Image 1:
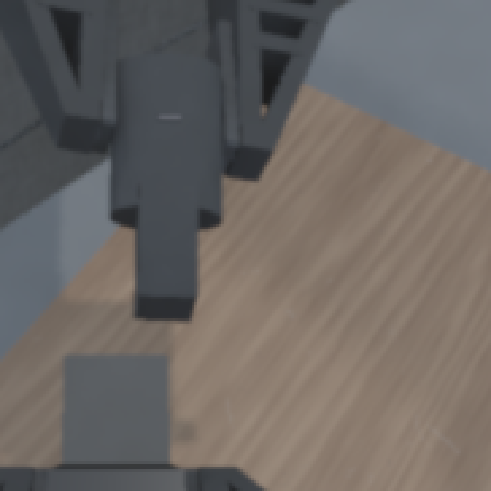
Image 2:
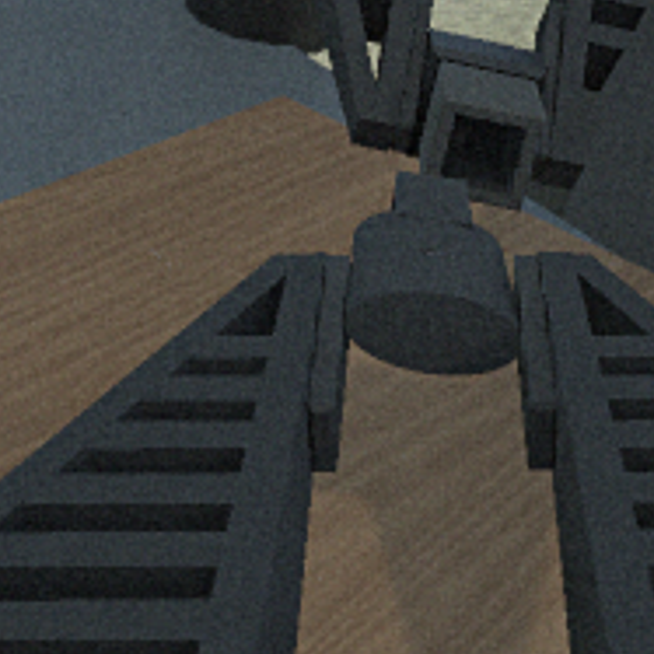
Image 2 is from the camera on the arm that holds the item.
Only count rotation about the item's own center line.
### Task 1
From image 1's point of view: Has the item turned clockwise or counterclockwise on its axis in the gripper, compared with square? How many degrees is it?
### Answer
counterclockwise, 10°
